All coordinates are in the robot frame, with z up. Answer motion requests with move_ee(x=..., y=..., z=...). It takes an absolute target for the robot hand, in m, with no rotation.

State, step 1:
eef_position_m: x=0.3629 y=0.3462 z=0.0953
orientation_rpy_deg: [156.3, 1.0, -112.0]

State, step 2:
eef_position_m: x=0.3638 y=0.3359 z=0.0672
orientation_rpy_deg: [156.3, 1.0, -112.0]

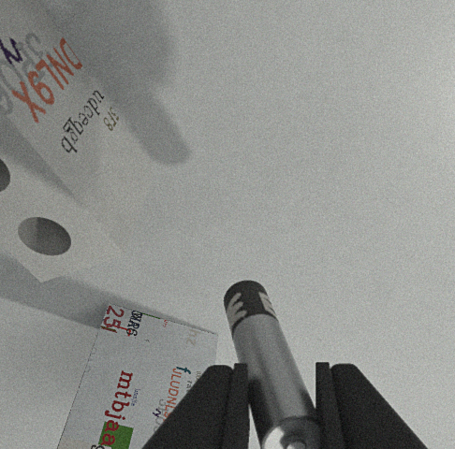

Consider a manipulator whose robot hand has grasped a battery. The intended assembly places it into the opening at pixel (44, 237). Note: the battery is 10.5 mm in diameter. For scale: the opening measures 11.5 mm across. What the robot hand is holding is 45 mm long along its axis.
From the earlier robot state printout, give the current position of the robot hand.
x=0.3638 y=0.3359 z=0.0672

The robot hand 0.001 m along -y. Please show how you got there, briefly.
Now at x=0.3638 y=0.3359 z=0.0672
Move by x=0.0000 y=-0.0010 z=0.0000
x: 0.3638 + 0.0000 = 0.3638
y: 0.3359 - 0.0010 = 0.3349
z: 0.0672 + 0.0000 = 0.0672
=> move_ee(x=0.3638, y=0.3349, z=0.0672)

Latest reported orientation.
[156.3, 1.0, -112.0]

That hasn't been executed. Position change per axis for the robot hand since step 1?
x=0.0009 y=-0.0103 z=-0.0281
